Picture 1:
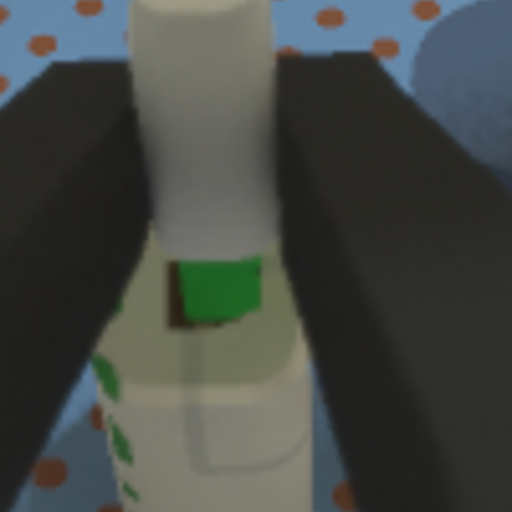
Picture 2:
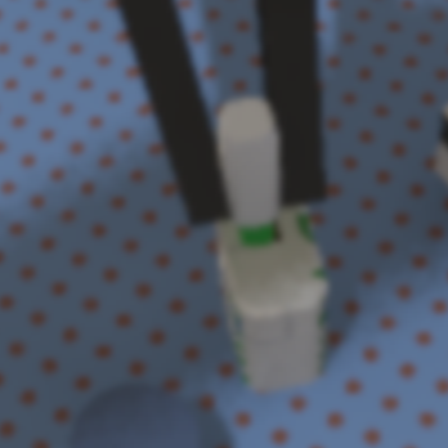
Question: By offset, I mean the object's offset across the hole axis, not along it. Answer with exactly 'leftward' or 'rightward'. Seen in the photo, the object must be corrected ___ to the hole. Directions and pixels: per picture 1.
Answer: leftward
